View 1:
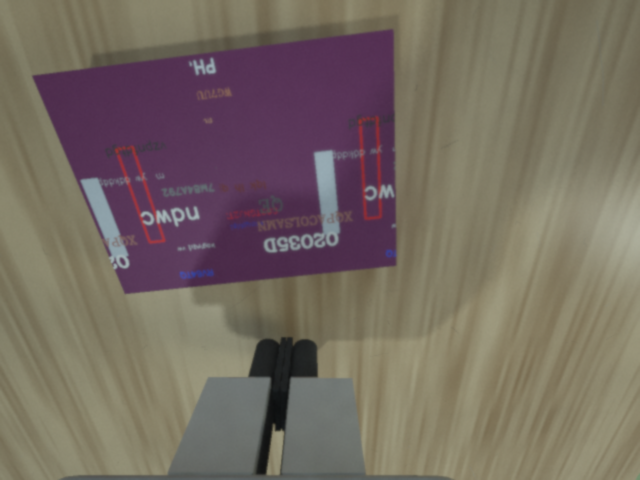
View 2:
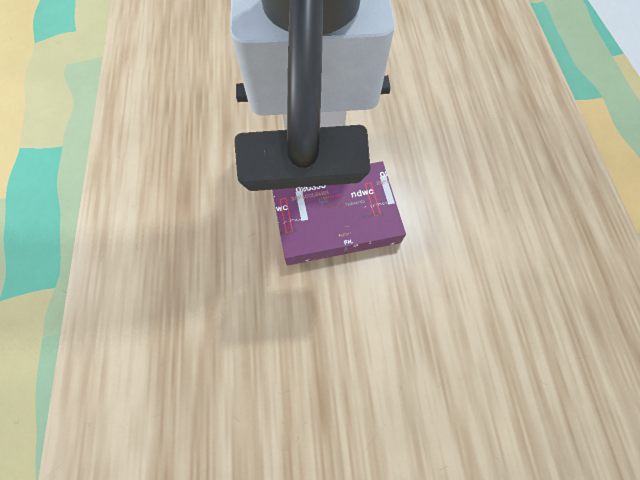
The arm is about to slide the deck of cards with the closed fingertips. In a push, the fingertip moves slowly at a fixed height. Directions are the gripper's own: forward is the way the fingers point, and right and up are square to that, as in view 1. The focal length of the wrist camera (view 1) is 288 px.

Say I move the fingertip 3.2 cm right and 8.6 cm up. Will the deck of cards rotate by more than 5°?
Yes.
